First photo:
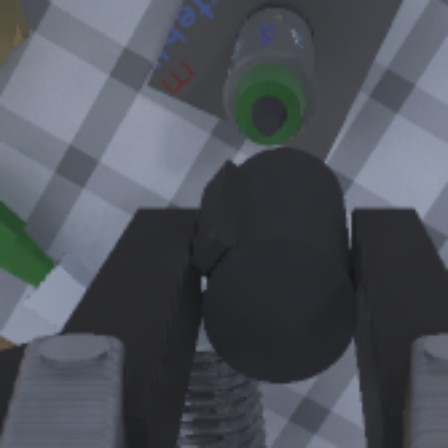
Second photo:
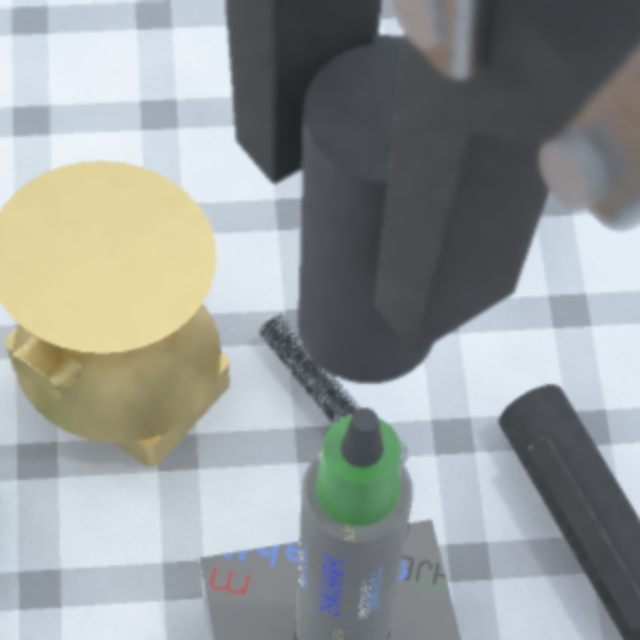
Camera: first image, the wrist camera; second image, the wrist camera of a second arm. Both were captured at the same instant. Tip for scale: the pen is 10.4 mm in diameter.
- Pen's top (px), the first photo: (267, 125)
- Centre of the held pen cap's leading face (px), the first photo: (283, 206)
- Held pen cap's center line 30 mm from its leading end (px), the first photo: (280, 300)
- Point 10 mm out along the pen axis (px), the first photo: (265, 142)
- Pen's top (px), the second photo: (365, 419)
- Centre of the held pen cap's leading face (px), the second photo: (367, 324)
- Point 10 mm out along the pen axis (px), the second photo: (370, 375)
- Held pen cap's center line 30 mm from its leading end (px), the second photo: (387, 134)
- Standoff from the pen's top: 2.70 cm
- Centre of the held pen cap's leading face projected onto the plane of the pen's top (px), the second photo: (354, 449)
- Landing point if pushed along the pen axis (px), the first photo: (285, 149)

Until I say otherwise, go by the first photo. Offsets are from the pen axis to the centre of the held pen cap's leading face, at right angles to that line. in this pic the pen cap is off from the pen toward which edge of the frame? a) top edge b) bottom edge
b

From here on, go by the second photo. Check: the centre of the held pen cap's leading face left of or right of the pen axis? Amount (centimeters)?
Left, 0.09 cm

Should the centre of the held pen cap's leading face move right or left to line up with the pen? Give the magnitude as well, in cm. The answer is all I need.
Right, 0.09 cm
